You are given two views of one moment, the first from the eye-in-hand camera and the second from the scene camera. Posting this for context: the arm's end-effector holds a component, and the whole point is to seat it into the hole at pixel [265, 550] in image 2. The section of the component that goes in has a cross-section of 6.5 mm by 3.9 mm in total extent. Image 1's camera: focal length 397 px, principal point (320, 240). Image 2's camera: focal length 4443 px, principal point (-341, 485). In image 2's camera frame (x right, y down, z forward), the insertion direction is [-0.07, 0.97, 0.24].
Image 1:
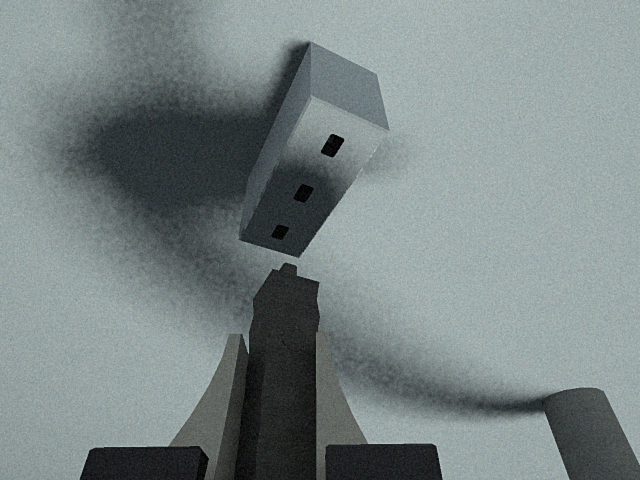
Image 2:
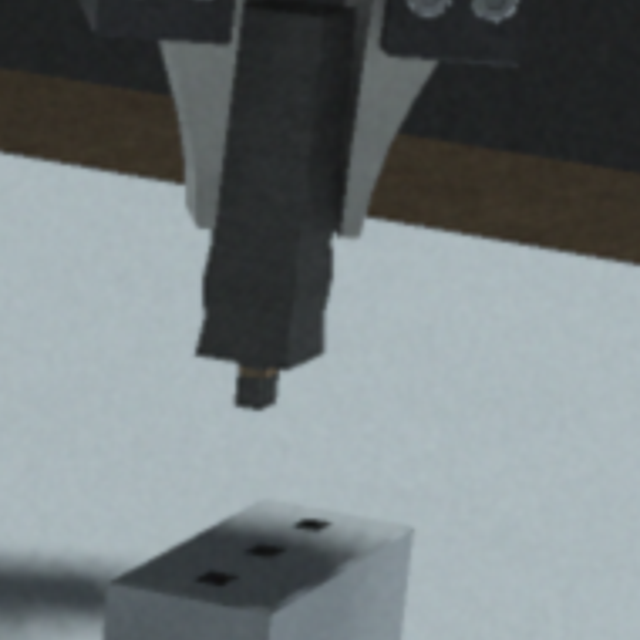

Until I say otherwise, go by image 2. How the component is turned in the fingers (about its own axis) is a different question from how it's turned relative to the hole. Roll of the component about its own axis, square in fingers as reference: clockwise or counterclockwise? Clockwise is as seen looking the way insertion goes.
Clockwise

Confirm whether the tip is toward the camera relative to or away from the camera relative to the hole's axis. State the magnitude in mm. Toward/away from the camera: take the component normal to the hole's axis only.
Toward, 9.0 mm
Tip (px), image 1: (286, 270)
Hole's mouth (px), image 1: (303, 193)
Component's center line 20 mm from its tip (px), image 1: (282, 337)
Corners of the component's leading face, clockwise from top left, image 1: (284, 261), (298, 265), (288, 278), (275, 274)
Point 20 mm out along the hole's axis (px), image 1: (302, 245)
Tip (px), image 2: (255, 405)
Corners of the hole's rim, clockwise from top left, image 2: (242, 553), (259, 543), (288, 548), (271, 558)
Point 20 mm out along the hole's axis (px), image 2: (281, 404)
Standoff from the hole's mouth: 21.6 mm
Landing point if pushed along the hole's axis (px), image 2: (238, 564)
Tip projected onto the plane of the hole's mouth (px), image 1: (289, 214)
